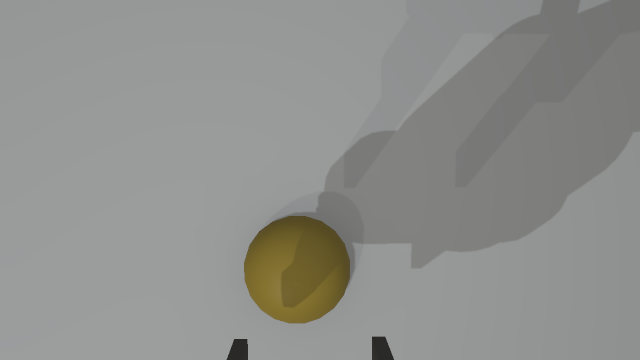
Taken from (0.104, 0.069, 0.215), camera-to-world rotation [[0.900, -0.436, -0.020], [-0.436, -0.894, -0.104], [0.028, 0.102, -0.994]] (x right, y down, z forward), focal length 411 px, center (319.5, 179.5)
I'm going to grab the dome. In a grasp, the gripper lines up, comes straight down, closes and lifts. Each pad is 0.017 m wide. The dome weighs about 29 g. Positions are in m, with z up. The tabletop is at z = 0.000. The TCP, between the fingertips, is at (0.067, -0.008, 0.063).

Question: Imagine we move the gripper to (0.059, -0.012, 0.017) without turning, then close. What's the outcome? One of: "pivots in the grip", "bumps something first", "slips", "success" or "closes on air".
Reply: slips

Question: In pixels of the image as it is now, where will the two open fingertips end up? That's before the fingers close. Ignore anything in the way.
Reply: (250, 322) and (346, 321)
